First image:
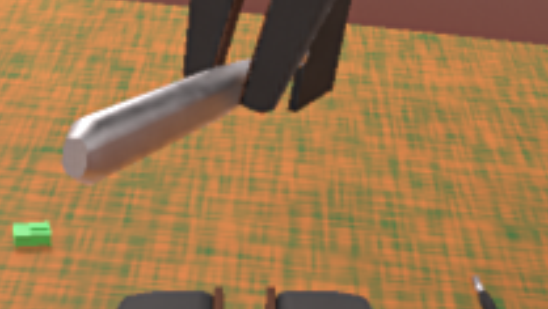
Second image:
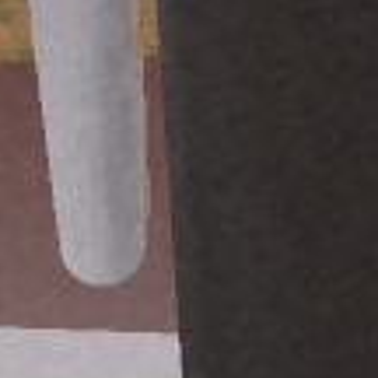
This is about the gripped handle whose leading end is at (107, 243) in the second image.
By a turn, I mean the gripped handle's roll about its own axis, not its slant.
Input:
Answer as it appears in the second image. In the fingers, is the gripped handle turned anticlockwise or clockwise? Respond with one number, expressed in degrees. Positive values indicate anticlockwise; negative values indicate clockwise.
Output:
-8

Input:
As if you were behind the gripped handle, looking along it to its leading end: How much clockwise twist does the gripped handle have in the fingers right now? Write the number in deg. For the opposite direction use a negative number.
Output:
8

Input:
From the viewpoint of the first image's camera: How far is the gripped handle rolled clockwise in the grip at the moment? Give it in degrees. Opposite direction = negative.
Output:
-8

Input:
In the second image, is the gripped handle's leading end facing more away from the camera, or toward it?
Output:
Away

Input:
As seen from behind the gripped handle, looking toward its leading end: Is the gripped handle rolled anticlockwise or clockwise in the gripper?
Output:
Clockwise
